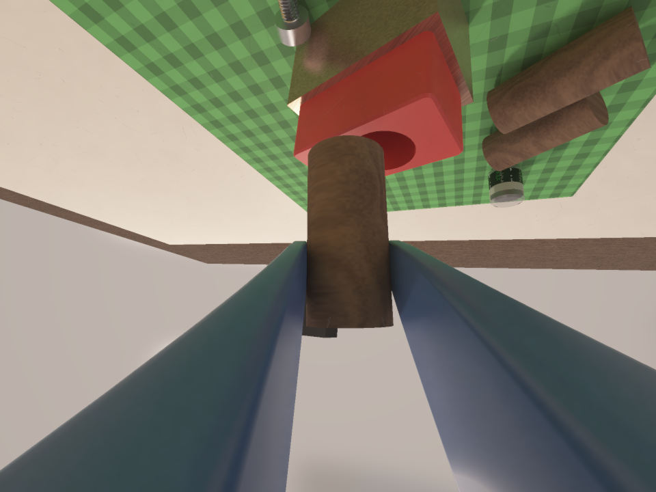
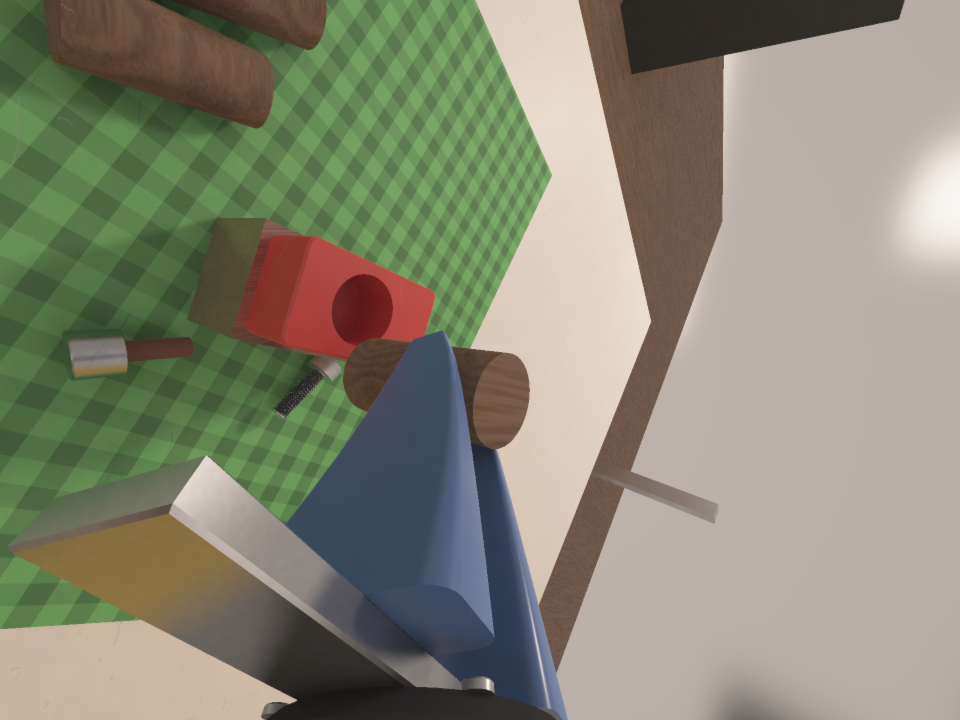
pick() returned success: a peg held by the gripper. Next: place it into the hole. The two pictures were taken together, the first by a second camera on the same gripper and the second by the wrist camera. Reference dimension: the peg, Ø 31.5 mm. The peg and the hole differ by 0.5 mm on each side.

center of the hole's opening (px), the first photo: [381, 152]
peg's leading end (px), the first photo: [345, 158]
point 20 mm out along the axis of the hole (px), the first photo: [380, 189]
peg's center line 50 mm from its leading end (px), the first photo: [348, 277]
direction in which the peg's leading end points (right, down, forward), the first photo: [-0.01, -0.98, 0.22]
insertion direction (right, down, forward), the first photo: [0.09, -0.96, 0.27]
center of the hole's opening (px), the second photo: [364, 311]
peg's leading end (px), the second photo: [375, 374]
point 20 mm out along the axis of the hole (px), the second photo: [393, 317]
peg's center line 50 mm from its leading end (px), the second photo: [463, 392]
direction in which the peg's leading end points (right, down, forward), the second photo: [-0.78, -0.10, 0.62]
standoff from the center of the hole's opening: 16.6 mm
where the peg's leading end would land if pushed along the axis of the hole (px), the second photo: [352, 366]
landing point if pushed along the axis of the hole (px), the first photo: [348, 124]
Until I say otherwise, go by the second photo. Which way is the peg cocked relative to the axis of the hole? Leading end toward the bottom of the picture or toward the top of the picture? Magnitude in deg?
down, 6 degrees
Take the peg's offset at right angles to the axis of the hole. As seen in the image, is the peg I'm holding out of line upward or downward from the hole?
downward
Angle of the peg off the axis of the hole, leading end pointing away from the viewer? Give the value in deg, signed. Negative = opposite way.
3
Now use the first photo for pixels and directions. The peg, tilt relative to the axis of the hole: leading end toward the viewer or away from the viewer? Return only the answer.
toward
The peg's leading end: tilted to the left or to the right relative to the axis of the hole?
left
